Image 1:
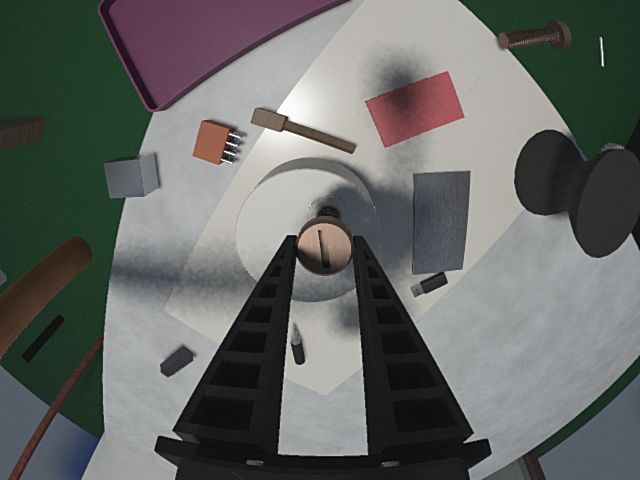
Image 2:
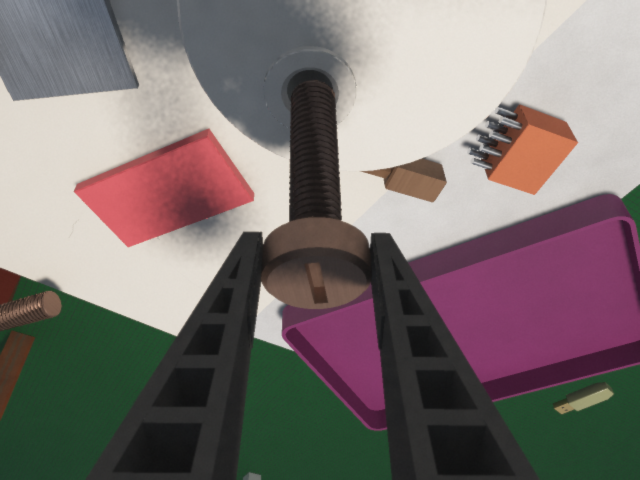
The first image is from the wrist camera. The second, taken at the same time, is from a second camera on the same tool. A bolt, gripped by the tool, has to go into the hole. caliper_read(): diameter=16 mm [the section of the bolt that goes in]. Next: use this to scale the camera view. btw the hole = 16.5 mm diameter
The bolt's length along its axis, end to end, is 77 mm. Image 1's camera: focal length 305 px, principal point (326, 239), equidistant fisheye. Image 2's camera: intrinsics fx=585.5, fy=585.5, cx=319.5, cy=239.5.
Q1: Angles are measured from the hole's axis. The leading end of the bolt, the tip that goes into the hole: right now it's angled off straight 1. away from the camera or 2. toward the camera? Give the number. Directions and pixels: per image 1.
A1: 1
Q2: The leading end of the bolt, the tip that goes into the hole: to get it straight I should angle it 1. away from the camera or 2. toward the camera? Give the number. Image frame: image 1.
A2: 2
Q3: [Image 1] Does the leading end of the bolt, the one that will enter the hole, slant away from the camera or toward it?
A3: away
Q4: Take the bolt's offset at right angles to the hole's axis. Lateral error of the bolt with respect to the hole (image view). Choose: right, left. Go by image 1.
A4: Left
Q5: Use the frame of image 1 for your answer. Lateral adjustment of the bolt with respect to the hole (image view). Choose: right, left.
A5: Right
